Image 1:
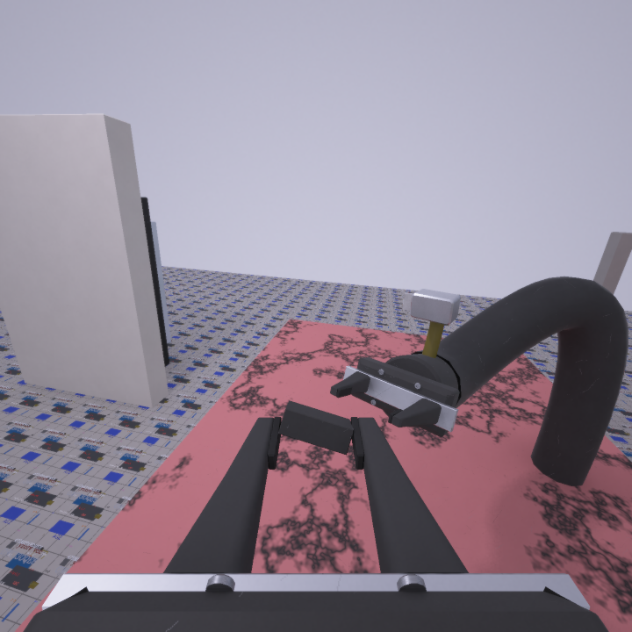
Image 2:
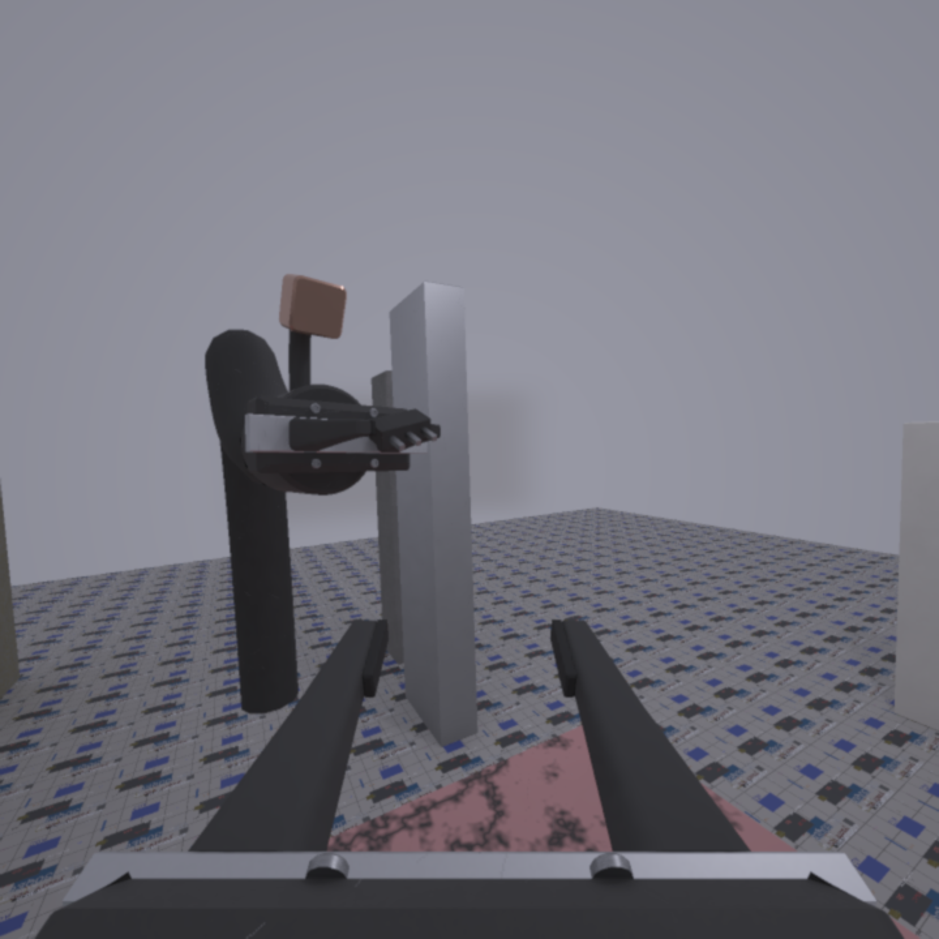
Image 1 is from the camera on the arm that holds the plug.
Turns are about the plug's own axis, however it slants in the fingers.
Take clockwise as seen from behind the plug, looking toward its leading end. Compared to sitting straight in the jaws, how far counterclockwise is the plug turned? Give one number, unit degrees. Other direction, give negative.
-17
